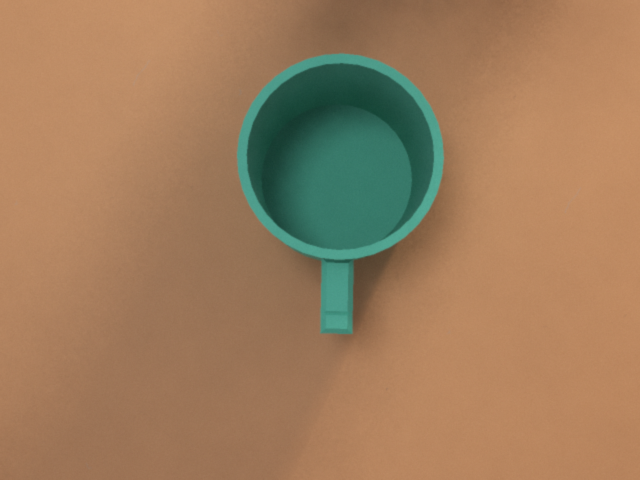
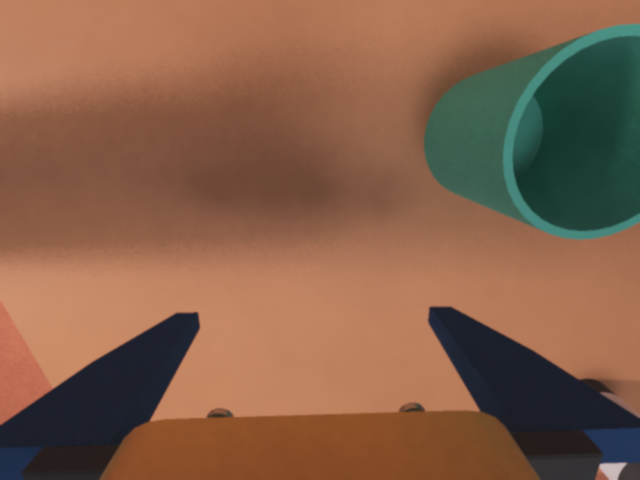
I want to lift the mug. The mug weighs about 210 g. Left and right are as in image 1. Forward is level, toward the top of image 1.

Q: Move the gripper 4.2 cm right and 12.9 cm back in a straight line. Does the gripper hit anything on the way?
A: No.
